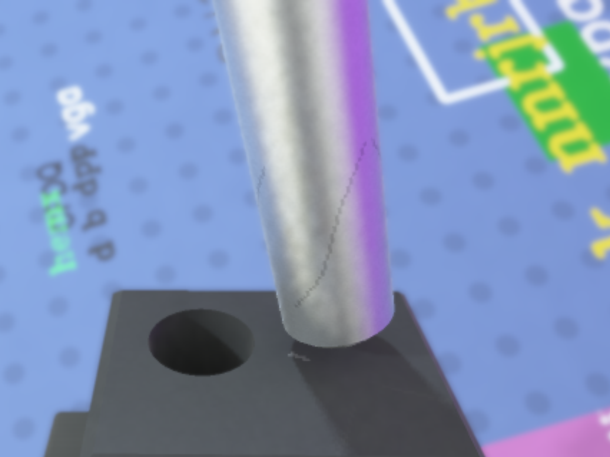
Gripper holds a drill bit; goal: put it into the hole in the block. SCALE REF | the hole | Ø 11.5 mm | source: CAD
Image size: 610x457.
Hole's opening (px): [201, 340]
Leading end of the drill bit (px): [338, 321]
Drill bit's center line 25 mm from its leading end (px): [298, 61]
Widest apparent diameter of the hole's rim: 106 px
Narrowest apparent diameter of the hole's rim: 67 px
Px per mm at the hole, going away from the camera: 5.9
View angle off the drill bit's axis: 54.4°
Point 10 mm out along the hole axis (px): [202, 259]
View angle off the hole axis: 51.1°
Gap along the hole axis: 3.8 mm
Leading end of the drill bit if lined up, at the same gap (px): [201, 311]
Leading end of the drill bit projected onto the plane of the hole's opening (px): [332, 350]
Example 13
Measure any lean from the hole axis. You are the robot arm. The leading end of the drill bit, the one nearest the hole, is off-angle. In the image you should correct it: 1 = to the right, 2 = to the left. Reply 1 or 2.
2
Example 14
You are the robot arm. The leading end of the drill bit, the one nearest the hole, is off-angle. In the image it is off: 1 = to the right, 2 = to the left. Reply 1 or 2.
1
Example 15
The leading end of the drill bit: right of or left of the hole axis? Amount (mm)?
Right, 13.9 mm
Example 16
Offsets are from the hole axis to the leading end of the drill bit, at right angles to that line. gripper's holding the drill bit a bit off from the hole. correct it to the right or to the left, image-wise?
to the left
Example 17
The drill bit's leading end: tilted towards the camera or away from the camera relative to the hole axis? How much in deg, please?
Towards, 0.7°
